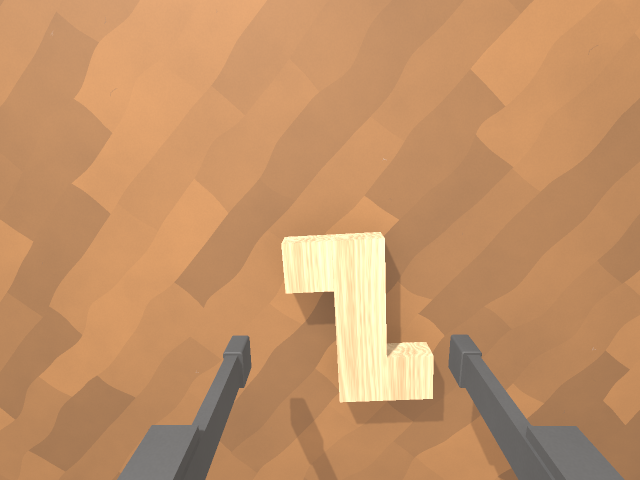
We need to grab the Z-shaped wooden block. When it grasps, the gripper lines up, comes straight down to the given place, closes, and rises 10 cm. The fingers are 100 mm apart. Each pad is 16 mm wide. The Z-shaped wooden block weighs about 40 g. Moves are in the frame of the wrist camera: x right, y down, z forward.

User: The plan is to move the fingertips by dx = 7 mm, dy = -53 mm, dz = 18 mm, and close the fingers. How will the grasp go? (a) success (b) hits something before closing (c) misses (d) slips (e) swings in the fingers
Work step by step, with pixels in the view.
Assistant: Open fingertips: [269, 246] and [450, 245]
Their height above the table: 5 mm
Way in: clear.
The fingers overlap it by 10 mm from their tips.
Width at the pads: 54 mm
Once gripped, the pads press on it head-on.
Weight: about 40 g
Center of mass: [359, 318], 46 mm horizontally from the middle of where it's gripped
The pads can hold that.
Answer: a

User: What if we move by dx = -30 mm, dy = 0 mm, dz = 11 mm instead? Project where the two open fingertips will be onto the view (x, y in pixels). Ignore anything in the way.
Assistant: [197, 345] and [384, 345]

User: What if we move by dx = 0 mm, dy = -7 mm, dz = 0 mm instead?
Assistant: [250, 337] and [449, 336]

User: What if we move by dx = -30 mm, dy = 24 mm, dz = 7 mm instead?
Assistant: [196, 392] and [386, 392]

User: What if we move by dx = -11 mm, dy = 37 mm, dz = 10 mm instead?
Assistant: [233, 415] and [421, 415]

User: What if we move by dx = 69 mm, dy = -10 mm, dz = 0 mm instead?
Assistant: [387, 332] and [587, 331]

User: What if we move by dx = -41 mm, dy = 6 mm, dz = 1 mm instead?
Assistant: [171, 363] and [367, 363]
